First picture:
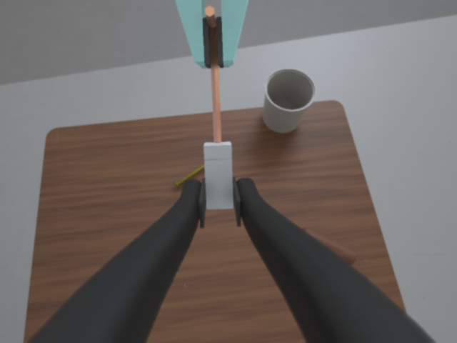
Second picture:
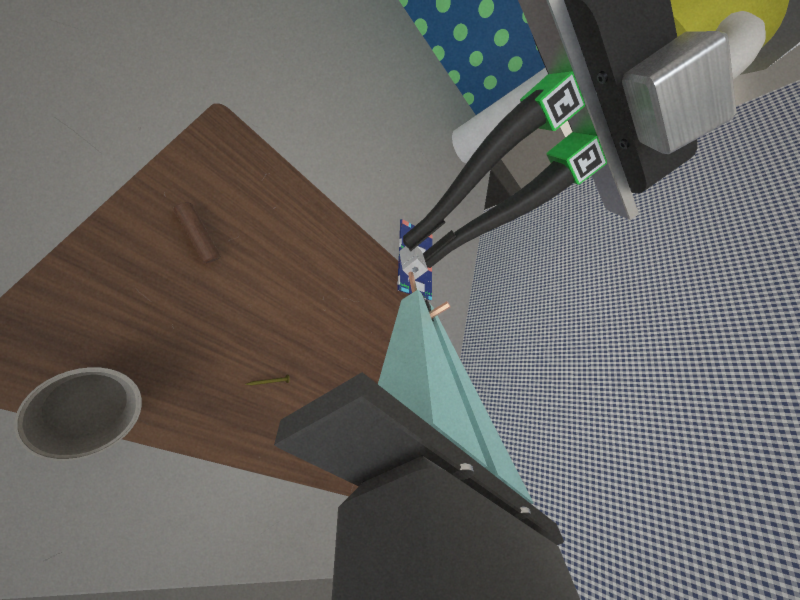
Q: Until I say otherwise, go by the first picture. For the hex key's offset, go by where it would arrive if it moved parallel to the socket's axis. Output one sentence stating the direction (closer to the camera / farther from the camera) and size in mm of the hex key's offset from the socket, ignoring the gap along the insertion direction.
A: The hex key is 3.4 mm farther from the camera.

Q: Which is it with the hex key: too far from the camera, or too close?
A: Too far from the camera, 3.4 mm.

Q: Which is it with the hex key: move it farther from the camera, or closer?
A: Move it closer to the camera, 3.4 mm.
